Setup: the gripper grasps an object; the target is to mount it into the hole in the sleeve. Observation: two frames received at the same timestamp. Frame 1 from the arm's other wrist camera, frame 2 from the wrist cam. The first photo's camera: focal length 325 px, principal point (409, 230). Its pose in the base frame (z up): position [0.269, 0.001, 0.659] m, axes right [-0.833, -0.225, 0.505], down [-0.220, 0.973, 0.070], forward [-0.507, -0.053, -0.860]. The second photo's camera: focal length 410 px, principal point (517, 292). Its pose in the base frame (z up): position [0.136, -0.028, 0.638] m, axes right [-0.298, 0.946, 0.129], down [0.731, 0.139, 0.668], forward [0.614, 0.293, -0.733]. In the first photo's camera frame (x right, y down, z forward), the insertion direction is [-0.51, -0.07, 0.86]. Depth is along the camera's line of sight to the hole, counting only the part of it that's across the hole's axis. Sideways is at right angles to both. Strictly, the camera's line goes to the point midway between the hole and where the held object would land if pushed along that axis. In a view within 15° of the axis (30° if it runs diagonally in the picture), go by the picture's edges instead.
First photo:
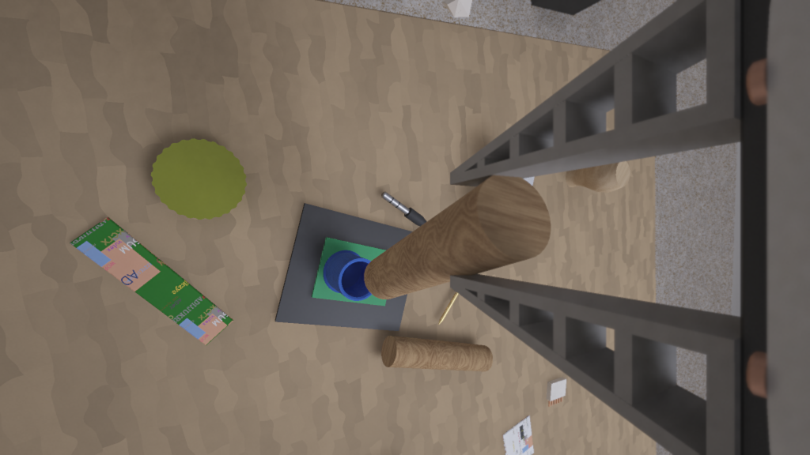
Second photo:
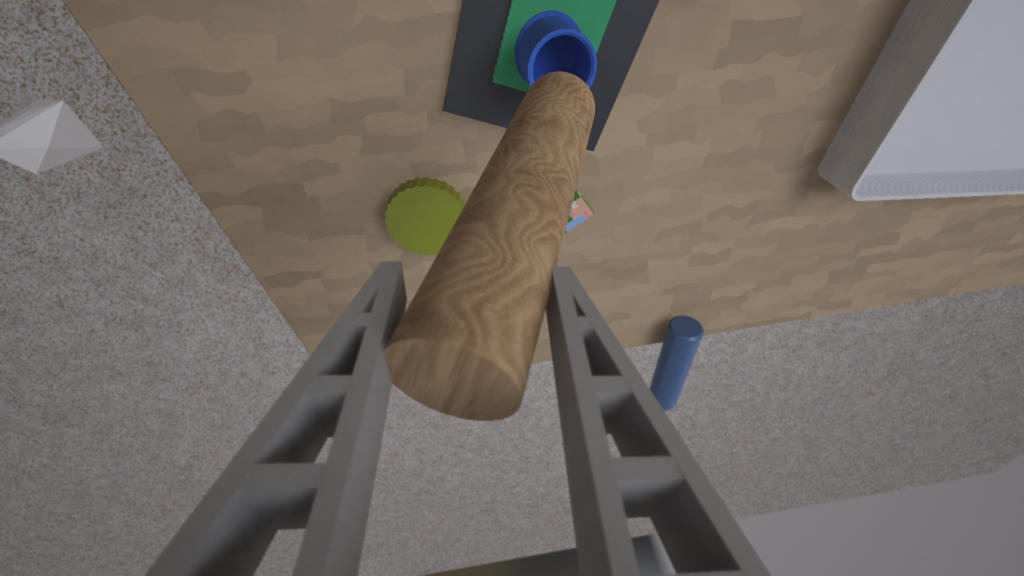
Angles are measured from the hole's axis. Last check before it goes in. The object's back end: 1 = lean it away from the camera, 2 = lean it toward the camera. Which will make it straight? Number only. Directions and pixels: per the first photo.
1
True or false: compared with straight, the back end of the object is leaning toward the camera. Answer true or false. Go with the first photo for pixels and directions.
true
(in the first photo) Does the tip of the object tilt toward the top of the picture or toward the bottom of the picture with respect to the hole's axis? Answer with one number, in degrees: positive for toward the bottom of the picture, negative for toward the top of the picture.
14.8
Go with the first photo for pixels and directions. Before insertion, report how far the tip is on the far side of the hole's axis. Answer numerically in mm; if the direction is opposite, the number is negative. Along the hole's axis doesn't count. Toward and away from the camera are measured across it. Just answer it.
-7.3
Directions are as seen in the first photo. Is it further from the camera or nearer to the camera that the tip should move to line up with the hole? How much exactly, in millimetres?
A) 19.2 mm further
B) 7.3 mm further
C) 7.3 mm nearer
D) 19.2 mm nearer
B
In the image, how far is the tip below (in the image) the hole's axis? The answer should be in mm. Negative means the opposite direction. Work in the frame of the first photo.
-8.7
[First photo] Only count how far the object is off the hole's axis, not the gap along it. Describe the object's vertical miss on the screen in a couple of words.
Too far up
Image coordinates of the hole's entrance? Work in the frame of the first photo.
(359, 279)
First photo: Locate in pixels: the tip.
(385, 277)
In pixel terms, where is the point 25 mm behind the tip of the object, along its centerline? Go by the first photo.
(399, 270)
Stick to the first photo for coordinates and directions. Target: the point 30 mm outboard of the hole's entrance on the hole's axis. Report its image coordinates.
(376, 288)
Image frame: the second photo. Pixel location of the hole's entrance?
(562, 69)
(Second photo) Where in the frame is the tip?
(559, 109)
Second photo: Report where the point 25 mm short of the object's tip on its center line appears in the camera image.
(546, 141)
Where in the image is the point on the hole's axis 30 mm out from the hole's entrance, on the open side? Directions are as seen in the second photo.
(578, 90)
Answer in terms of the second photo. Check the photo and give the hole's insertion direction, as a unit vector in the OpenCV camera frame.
[-0.13, -0.67, 0.73]
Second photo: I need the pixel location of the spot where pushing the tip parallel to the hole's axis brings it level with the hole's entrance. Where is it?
(538, 74)
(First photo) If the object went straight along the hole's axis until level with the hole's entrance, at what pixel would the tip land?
(356, 265)
